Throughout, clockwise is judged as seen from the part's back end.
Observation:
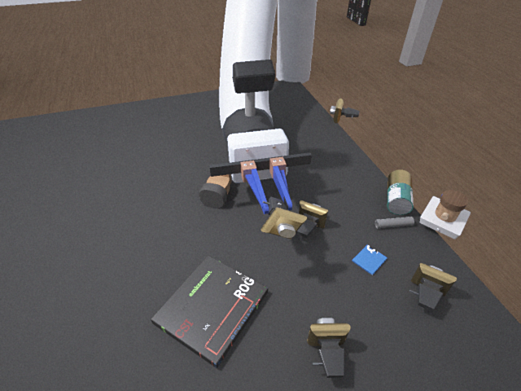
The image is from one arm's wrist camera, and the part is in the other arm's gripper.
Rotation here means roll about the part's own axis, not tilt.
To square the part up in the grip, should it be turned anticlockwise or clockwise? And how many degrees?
30° clockwise
